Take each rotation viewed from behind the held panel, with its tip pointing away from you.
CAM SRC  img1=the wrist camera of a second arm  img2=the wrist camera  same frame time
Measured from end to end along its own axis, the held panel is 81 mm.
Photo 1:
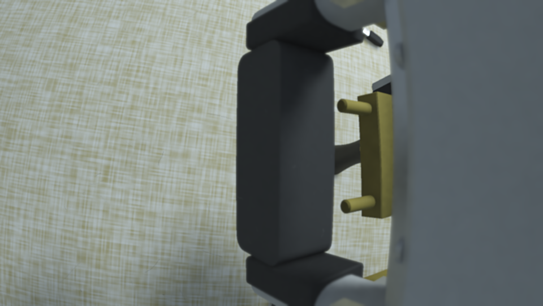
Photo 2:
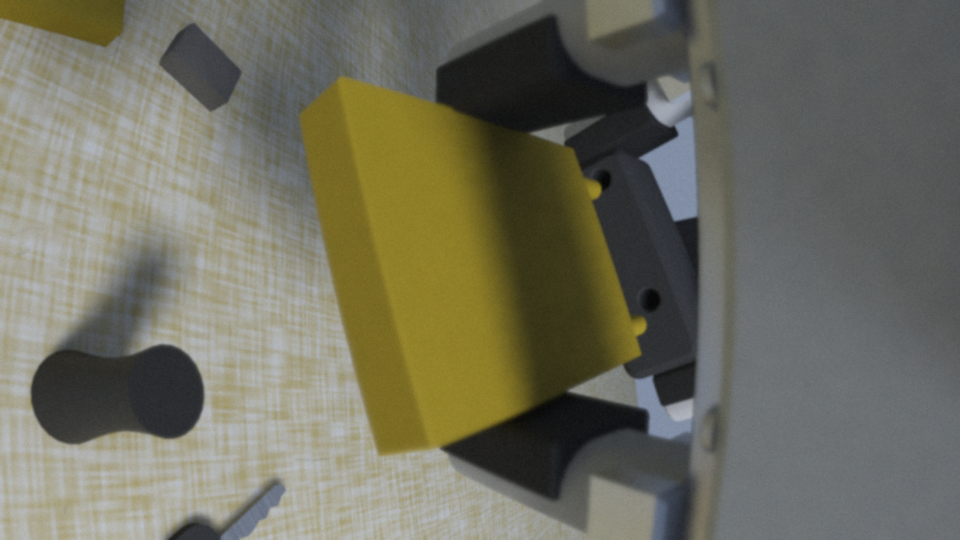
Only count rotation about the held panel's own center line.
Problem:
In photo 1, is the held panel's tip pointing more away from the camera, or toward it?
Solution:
toward
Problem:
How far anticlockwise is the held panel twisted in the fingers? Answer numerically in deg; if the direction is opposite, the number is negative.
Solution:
+19
